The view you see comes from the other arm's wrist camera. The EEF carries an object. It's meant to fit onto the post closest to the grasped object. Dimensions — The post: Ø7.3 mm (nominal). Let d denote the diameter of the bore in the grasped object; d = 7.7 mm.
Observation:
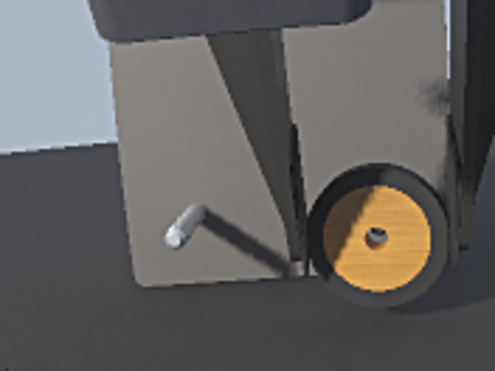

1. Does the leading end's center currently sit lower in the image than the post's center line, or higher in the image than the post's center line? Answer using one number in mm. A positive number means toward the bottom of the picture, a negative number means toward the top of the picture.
0.1

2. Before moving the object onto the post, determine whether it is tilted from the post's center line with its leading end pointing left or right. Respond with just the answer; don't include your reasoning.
Right

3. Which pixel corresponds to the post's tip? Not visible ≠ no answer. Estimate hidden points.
[379, 226]

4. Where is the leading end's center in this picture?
[380, 231]

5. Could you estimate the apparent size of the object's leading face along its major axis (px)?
140

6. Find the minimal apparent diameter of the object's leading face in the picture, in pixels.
133

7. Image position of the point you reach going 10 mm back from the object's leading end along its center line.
[376, 239]

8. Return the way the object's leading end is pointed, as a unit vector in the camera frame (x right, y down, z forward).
[0.09, -0.28, 0.96]

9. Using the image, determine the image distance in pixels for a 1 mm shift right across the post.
3.0

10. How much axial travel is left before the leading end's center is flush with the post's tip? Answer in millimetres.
Unclear from nearly end-on: roughly 0 to 13 mm. A side view would help.

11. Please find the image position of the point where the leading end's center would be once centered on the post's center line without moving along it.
[380, 231]

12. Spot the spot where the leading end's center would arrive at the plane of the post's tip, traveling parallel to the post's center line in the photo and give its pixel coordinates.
[379, 226]
